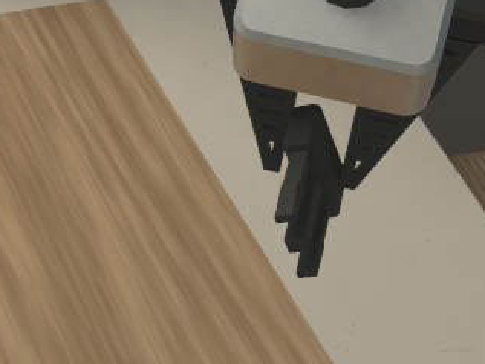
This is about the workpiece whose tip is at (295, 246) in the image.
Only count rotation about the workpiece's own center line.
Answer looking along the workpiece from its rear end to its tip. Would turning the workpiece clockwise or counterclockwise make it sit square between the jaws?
Counterclockwise

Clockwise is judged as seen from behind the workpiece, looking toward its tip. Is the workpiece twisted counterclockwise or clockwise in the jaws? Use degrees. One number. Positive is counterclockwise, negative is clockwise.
-27
